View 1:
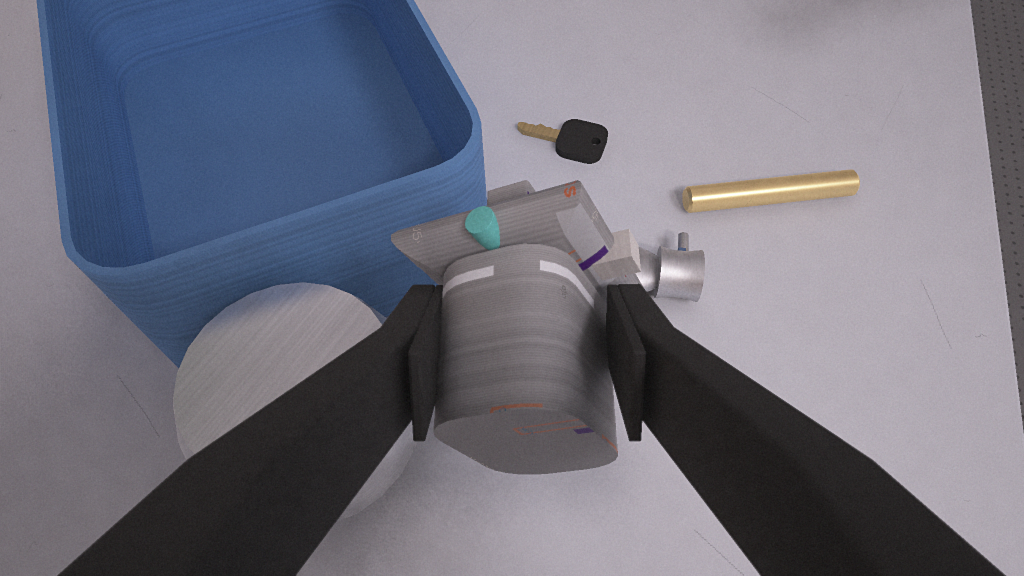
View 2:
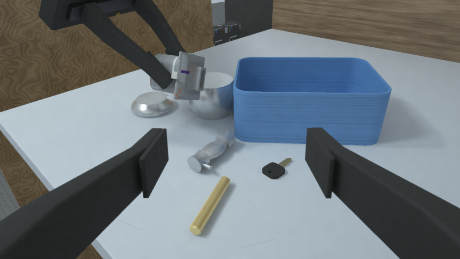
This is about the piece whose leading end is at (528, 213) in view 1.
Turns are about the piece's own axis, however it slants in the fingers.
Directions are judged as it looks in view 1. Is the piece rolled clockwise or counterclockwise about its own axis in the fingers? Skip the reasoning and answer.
counterclockwise
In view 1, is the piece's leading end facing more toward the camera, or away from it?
away
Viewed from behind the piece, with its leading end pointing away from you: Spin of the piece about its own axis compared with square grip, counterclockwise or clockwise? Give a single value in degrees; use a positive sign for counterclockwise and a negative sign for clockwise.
24
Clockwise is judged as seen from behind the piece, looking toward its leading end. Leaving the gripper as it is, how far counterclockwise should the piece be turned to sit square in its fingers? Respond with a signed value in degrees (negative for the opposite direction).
-24
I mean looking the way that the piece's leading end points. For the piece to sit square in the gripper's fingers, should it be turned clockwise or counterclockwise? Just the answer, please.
clockwise
